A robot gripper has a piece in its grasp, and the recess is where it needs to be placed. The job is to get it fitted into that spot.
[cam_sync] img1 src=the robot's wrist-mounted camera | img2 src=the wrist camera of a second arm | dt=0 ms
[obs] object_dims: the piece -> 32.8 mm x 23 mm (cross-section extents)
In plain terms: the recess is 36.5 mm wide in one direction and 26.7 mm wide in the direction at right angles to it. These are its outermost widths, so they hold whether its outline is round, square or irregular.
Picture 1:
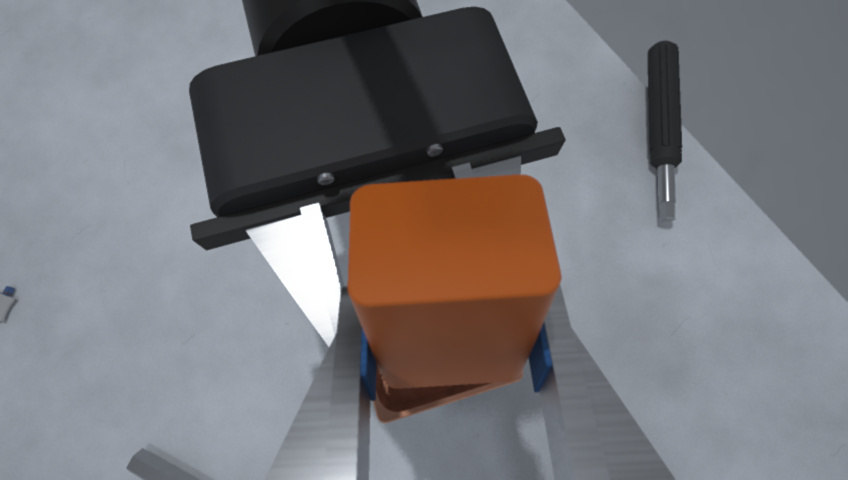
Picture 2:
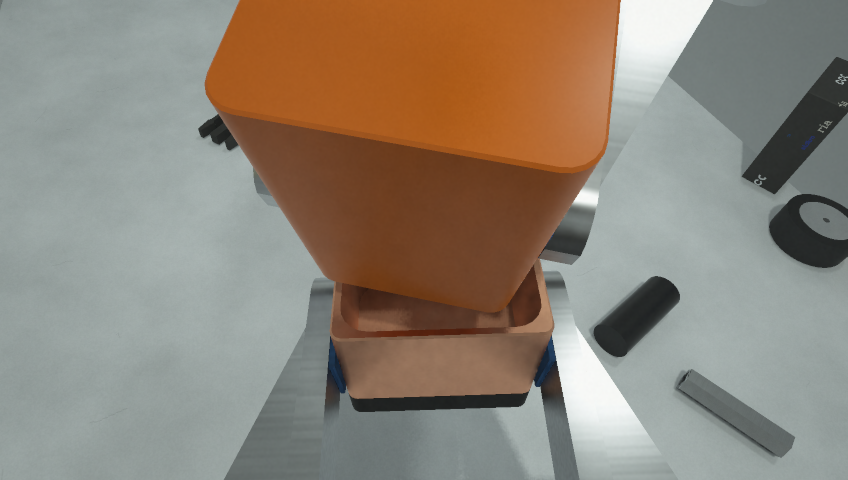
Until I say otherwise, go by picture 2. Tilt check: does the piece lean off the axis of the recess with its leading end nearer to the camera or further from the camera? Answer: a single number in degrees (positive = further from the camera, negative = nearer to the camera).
18
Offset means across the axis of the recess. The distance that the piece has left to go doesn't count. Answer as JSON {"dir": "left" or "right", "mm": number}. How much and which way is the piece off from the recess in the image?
{"dir": "left", "mm": 2.7}
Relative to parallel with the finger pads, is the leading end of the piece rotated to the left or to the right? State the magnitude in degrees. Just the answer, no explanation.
left, 1°
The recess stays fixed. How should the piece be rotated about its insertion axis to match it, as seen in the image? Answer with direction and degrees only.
counterclockwise 14 degrees
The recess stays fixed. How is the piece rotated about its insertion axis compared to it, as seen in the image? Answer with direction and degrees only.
clockwise 14 degrees
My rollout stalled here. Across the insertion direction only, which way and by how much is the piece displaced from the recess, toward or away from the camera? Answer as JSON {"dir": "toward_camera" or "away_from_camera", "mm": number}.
{"dir": "toward_camera", "mm": 0.8}
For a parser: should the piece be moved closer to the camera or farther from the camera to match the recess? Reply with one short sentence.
It should be moved farther from the camera.
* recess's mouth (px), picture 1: (436, 345)
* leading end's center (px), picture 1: (449, 337)
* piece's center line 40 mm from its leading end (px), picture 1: (449, 257)
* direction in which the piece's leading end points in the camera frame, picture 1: [0.05, 0.52, 0.86]
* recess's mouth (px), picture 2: (438, 267)
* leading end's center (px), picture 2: (424, 234)
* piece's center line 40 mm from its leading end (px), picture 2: (422, 85)
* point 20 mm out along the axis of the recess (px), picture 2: (440, 194)
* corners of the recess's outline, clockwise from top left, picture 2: (347, 218), (522, 213), (546, 325), (338, 332)
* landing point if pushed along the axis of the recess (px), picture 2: (424, 270)
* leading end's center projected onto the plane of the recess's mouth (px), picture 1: (446, 339)
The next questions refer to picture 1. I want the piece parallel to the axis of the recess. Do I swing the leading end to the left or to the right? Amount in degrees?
left, 5°
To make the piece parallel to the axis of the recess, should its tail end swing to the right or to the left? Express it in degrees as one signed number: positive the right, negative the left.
5
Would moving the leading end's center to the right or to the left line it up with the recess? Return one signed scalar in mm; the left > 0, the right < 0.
2.5
